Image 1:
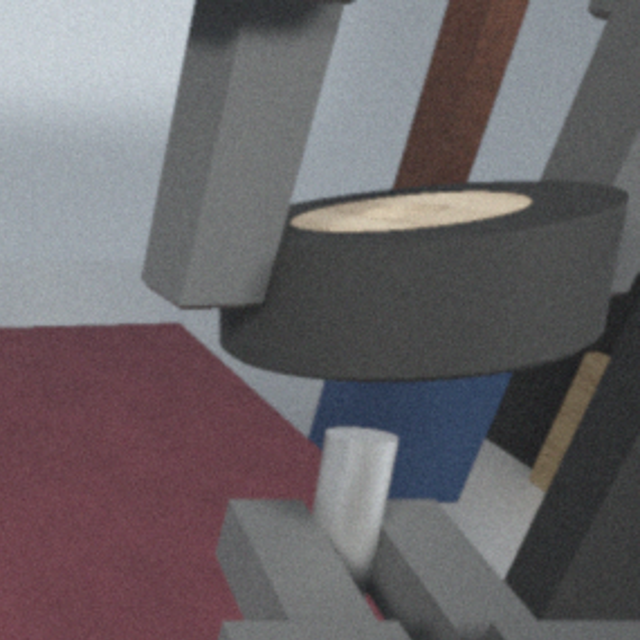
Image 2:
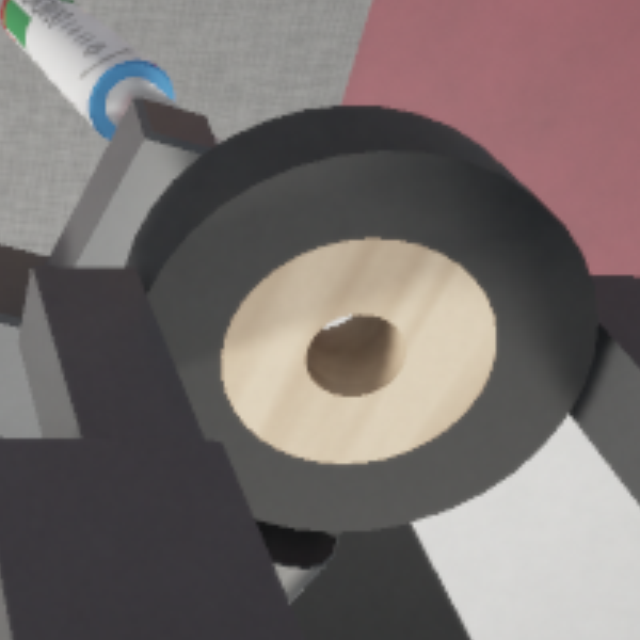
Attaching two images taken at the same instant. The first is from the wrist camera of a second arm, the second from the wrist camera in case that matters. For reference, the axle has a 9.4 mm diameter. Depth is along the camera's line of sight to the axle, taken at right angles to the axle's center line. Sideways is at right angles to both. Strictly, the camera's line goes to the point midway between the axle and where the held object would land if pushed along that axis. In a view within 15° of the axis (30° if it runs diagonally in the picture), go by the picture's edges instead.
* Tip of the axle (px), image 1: (361, 435)
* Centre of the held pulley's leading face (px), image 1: (393, 333)
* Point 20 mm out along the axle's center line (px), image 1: (388, 292)
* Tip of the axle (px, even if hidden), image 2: (272, 233)
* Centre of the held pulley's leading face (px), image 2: (320, 291)
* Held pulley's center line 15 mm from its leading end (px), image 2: (353, 351)
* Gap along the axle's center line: 14.7 mm
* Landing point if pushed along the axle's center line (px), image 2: (273, 246)
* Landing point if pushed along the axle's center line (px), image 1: (373, 437)
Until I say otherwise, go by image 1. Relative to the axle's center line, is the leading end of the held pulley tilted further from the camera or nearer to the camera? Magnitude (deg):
Further, 9°
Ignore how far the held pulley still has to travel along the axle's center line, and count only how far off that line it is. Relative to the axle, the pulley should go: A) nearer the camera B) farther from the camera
B
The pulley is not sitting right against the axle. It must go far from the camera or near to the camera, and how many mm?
Far from the camera, by 1.0 mm.
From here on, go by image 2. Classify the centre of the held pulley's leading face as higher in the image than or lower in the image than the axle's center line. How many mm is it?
Lower, 1.1 mm
